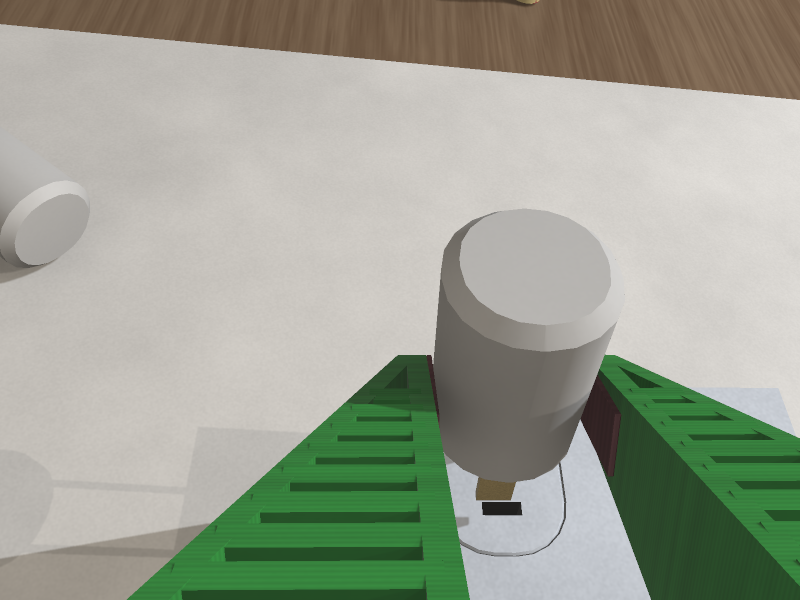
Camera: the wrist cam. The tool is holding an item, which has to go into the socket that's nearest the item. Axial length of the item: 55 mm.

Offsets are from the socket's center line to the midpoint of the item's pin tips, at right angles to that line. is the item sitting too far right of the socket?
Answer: no
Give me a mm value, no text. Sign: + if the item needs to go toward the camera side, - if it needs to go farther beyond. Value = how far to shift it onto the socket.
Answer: -0.8
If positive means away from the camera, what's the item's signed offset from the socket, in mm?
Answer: -0.8 mm
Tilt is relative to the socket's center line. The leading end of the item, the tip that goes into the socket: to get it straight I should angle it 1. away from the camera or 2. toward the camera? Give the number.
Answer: 1
